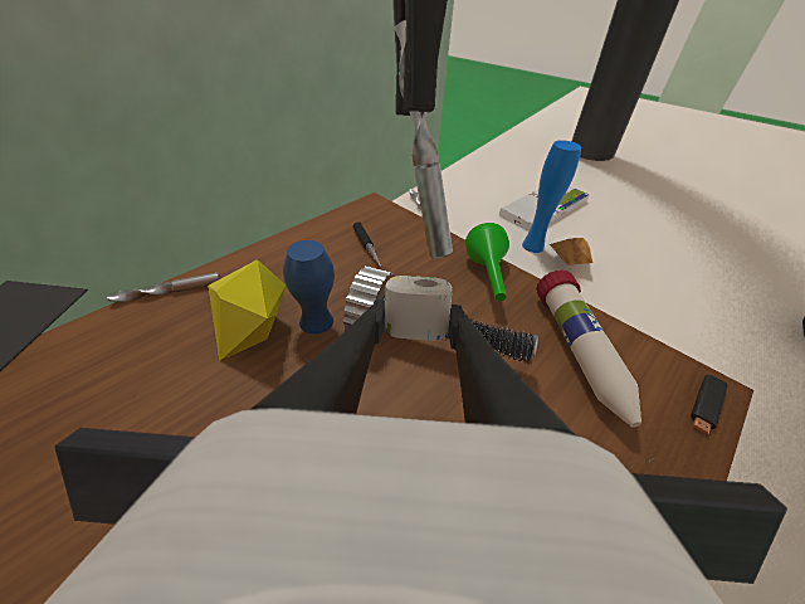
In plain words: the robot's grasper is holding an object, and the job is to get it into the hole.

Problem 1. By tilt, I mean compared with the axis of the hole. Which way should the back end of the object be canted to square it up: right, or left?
It should be canted right.
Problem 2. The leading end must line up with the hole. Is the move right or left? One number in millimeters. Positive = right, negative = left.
-5.0
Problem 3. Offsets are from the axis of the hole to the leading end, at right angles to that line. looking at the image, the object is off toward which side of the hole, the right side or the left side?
the right side
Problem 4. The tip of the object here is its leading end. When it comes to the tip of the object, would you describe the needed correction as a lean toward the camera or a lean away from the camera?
Toward
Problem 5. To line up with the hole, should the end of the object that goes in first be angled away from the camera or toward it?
toward
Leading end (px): (441, 255)
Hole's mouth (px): (426, 283)
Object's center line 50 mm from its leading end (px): (418, 112)
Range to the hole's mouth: 15.1 cm
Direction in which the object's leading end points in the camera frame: [0.19, 0.90, 0.40]
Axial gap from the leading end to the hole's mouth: 12.0 mm
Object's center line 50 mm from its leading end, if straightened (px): (453, 110)
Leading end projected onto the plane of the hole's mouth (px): (438, 284)
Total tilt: 14.2°
